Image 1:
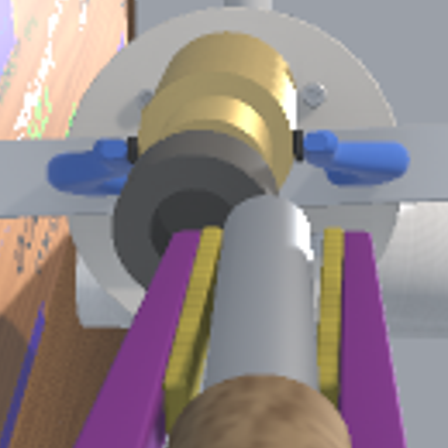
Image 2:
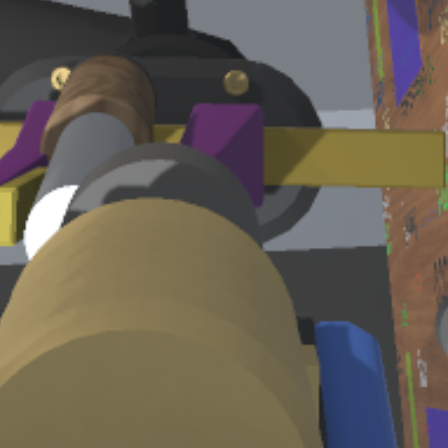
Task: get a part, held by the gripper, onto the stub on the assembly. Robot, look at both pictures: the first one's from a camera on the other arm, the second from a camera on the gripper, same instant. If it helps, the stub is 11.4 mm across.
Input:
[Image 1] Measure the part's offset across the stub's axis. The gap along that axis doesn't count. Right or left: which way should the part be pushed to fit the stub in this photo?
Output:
It should be pushed to the right.
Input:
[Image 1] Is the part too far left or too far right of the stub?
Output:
left
